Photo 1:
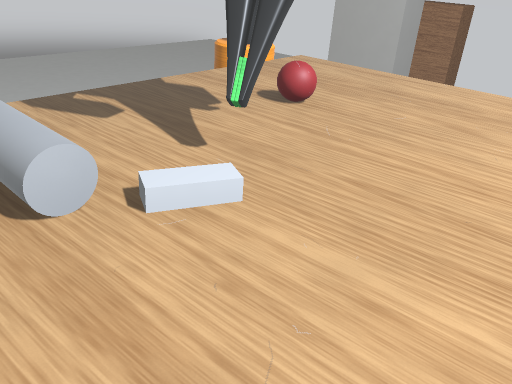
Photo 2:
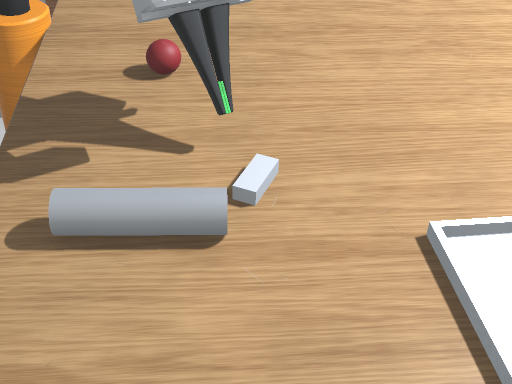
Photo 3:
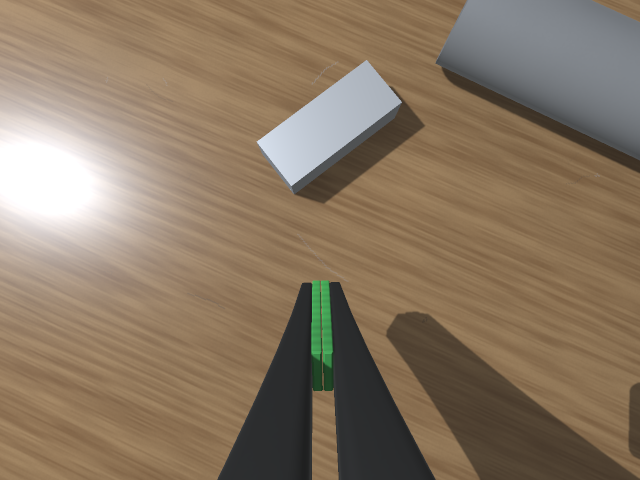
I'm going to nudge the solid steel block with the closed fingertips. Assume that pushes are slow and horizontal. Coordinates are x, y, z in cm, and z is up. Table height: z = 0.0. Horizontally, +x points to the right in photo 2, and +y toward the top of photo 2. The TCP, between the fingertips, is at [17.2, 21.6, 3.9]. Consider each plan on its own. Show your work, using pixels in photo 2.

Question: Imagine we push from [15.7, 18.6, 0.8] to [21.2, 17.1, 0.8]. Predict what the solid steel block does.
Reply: Center of mass: [256, 178]
Path: [209, 158] to [266, 168]
Looking along the push, its line passes 1.7 cm left of the center of mass.
Pushing on the left turns it clockwise.
Answer: It slides, and turns clockwise by about 35° (seen from above).

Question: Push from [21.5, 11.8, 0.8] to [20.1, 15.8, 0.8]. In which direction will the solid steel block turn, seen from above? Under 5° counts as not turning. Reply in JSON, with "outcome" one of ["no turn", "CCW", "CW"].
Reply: Center of mass: [256, 178]
Path: [271, 204] to [255, 176]
The line of the push goes through the center of mass.
The fingertip meets that side 47° from head-on, so it slides along it, and the force ends up left of the center of mass.
That turns it clockwise.
Answer: {"outcome": "CW"}

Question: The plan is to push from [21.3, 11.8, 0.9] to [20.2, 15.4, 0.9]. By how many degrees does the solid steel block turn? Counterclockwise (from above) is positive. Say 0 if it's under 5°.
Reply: Center of mass: [256, 178]
Path: [269, 203] to [256, 178]
The line of the push goes through the center of mass.
The fingertip meets that side 50° from head-on, so it slides along it, and the force ends up left of the center of mass.
That turns it clockwise.
Answer: -37

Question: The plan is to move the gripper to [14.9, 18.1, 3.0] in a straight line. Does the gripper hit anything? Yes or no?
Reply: Path of the gripper's tip: [225, 113] to [199, 140]
Height above the table: 3.9 cm to 3.0 cm
Nothing is in the way.
Answer: No

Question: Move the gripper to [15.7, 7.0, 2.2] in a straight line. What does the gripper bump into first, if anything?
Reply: Path of the gripper's tip: [225, 113] to [200, 226]
Height above the table: 3.9 cm to 2.2 cm
After 10.3 cm, a finger hits the solid steel rod at [206, 189].
Answer: The solid steel rod
